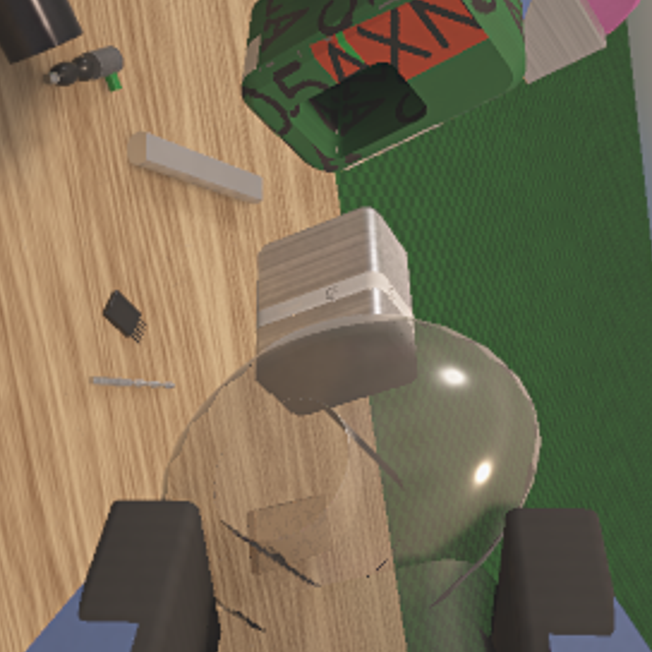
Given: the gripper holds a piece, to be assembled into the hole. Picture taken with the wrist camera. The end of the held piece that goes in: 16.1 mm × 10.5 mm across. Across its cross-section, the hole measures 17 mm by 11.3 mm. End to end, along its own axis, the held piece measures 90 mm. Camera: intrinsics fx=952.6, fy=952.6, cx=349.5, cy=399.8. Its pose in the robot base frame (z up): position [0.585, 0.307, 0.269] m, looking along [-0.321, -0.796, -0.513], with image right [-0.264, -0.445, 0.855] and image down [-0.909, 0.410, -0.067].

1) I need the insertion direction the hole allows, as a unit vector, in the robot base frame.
[0.62, -0.77, -0.16]
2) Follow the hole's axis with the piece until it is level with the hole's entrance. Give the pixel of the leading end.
[341, 104]
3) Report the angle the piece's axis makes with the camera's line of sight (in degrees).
48
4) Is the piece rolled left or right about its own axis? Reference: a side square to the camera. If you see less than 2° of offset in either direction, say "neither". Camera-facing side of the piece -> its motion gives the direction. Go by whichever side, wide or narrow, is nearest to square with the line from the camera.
left
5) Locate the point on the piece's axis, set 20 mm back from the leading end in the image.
[337, 388]
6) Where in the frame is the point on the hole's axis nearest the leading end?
[350, 259]
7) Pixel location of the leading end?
[332, 251]
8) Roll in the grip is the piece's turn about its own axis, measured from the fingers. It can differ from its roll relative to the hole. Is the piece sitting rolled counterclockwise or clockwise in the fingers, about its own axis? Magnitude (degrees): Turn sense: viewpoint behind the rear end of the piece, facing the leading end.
24° counterclockwise
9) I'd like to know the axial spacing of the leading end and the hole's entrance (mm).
25
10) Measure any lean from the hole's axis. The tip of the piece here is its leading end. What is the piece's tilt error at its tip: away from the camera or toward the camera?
The tip is off by 4° away from the camera.
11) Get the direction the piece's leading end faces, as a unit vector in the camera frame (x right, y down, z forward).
[-0.04, -0.84, 0.55]
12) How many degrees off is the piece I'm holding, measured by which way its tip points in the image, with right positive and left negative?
-4°
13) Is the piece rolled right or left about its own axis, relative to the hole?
right
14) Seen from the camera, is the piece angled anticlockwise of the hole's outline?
No
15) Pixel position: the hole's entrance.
[357, 113]
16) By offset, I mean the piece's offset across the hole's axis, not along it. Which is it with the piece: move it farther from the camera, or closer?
Move it farther from the camera, 1 mm.
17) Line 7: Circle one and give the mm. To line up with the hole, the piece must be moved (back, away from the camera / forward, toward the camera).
Back, away from the camera, 1 mm
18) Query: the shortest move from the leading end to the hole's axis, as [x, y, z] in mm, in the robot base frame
[-1.7, -1.6, 1.1]
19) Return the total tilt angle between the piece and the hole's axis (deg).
6
